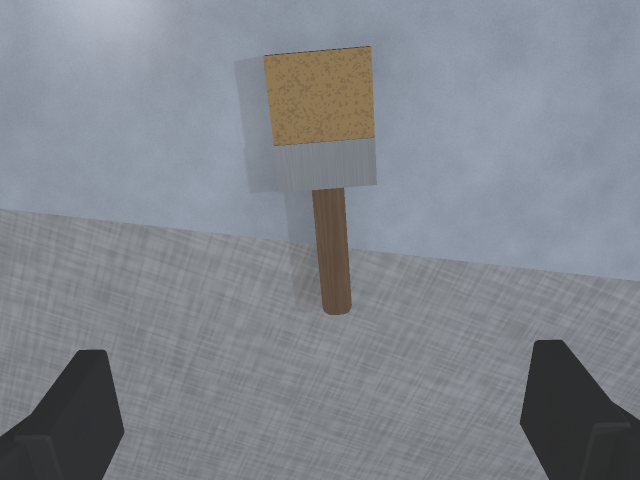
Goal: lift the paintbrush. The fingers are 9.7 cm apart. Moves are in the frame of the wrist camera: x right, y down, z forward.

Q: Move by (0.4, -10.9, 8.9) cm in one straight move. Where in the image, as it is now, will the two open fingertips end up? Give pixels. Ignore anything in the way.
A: (213, 65) and (445, 60)

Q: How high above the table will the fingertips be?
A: 5.5 cm

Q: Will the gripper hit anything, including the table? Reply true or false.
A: false
